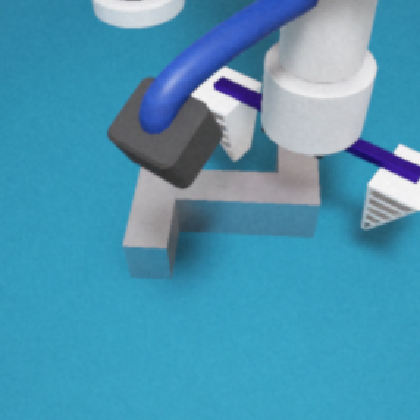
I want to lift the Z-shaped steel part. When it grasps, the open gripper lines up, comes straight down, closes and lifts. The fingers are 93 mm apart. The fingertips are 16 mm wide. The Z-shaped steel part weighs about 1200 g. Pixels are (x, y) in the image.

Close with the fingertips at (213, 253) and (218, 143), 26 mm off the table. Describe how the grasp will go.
It's held firmly, and lifts cleanly.
